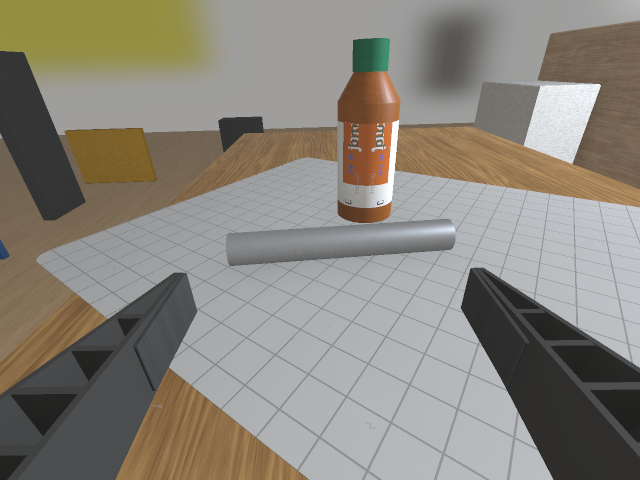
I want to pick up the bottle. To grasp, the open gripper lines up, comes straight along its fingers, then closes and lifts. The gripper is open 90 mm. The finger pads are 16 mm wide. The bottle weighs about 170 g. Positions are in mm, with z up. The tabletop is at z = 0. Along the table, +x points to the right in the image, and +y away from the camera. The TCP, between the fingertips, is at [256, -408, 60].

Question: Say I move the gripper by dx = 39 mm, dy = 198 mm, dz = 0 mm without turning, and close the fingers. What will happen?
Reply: It's held firmly, and lifts cleanly.
